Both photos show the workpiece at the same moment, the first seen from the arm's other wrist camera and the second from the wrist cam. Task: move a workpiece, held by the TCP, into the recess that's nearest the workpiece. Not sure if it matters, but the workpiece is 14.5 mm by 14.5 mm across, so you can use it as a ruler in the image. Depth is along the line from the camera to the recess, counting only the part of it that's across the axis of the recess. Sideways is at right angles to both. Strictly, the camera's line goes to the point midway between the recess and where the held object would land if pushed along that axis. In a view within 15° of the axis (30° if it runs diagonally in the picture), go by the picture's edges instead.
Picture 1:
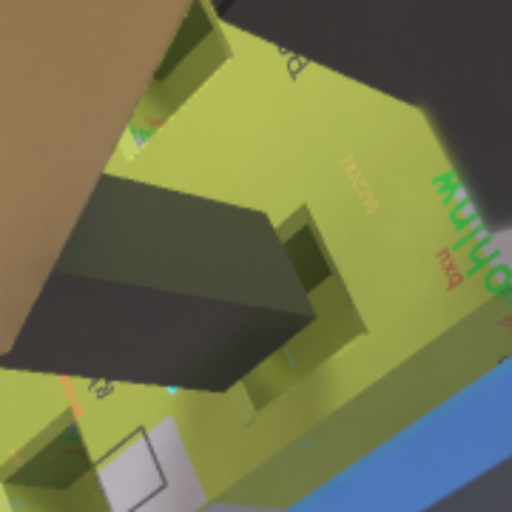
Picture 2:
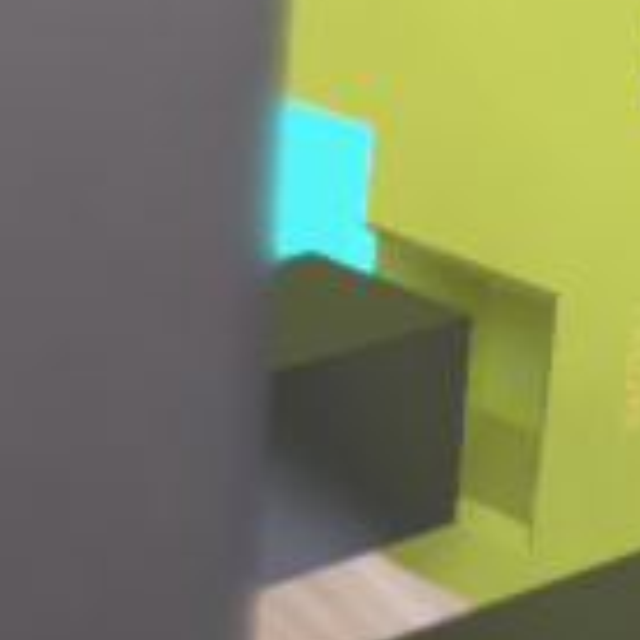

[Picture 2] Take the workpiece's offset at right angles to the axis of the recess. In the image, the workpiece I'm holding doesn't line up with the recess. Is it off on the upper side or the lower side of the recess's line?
upper
